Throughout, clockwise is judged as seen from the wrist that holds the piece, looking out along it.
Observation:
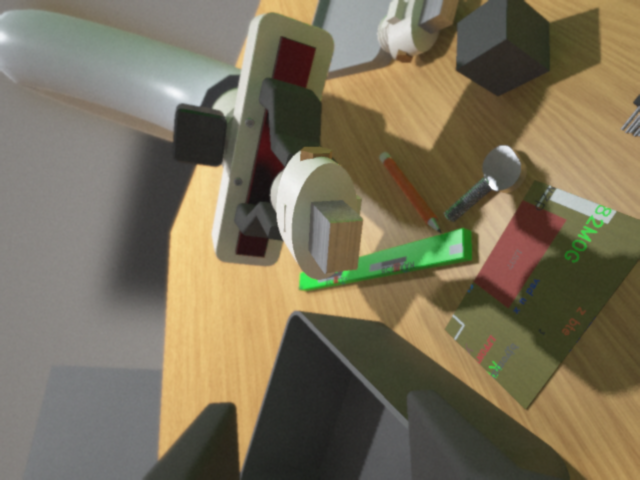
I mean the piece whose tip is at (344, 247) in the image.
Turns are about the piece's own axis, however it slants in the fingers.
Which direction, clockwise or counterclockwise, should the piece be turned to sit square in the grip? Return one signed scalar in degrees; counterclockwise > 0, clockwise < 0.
12
